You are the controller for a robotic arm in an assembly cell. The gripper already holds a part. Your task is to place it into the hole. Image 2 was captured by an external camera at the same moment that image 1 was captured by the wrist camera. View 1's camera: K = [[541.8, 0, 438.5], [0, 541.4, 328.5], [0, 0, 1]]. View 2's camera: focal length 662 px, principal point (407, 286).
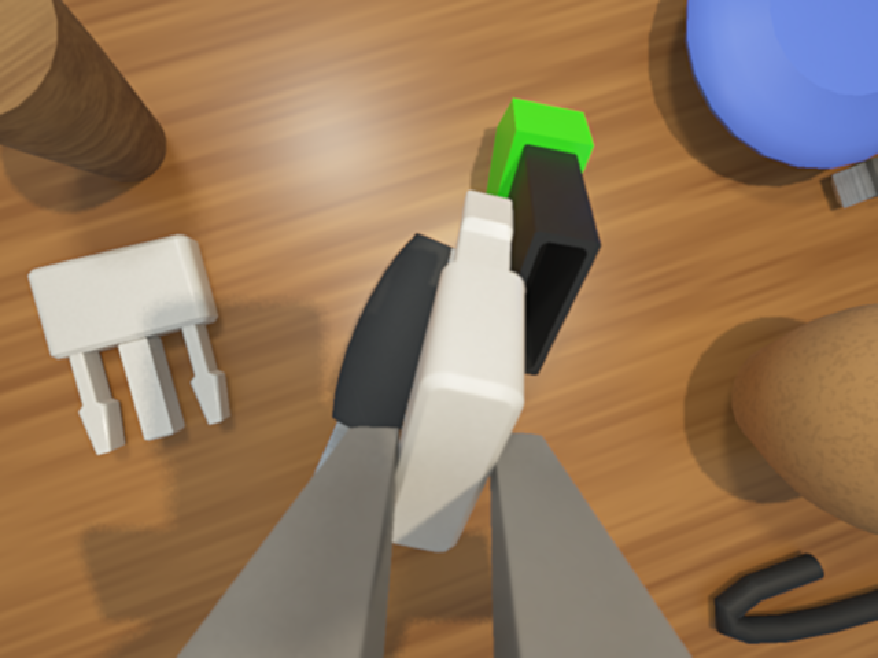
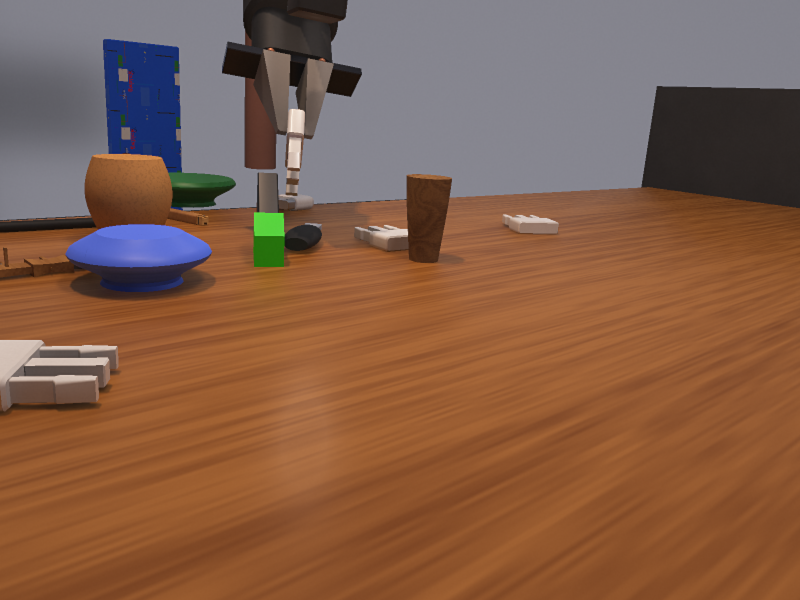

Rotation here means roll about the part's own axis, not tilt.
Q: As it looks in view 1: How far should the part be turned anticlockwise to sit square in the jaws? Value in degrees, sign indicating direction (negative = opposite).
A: 10.3
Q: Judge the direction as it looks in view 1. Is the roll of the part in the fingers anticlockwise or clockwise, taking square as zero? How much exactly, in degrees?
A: Clockwise, 10.3 degrees
